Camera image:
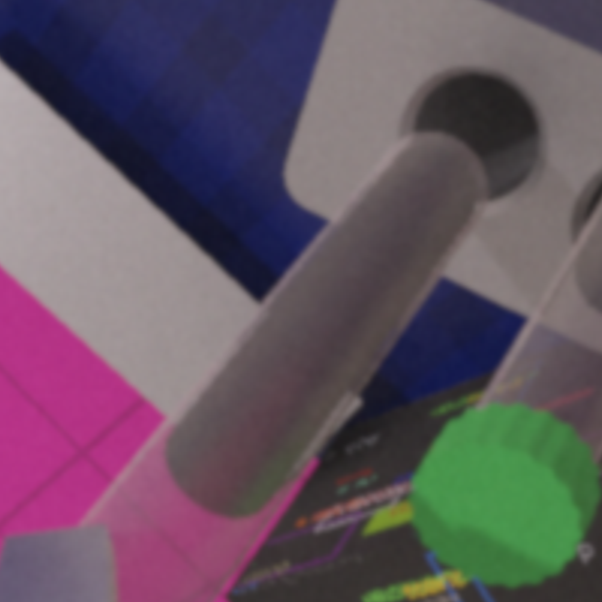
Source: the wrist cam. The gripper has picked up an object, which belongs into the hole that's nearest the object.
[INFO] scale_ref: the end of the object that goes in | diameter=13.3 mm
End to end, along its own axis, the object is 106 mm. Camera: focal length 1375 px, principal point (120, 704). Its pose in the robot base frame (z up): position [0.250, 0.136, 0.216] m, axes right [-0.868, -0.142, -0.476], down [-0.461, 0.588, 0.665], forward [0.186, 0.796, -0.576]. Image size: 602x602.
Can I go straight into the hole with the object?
Yes. It's lined up and straight, so guide it straight in.
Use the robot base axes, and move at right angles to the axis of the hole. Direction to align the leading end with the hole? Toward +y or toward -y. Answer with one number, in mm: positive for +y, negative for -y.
0.1
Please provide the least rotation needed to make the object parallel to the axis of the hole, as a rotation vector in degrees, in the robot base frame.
[0, 0, 0]
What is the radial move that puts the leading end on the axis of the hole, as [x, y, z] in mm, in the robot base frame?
[-0.5, 0.1, 0.0]
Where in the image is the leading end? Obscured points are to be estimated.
(435, 184)
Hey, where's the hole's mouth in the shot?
(471, 144)
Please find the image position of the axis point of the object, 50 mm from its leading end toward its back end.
(256, 419)
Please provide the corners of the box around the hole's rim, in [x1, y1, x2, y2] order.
[408, 77, 536, 207]
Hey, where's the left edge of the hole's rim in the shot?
(409, 129)
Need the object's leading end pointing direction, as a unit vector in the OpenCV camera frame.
[0.48, -0.67, 0.57]
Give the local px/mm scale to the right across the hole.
8.1
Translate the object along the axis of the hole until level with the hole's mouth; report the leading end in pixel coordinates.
(468, 142)
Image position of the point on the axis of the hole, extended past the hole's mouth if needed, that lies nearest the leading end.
(438, 186)
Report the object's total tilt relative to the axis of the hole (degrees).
0 deg
